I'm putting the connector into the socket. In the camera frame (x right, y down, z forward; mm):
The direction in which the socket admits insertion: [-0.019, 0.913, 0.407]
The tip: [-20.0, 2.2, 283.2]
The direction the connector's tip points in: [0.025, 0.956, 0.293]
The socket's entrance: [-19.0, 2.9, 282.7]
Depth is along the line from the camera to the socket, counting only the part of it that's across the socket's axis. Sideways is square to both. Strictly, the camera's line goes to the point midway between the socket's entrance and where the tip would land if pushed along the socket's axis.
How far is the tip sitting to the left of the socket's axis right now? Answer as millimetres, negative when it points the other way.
0.9

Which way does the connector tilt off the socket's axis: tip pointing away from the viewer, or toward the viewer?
toward

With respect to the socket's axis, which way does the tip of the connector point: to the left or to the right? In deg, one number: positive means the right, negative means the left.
2.0

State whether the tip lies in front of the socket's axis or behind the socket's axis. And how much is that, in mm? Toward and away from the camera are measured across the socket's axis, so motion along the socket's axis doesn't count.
0.8 mm behind
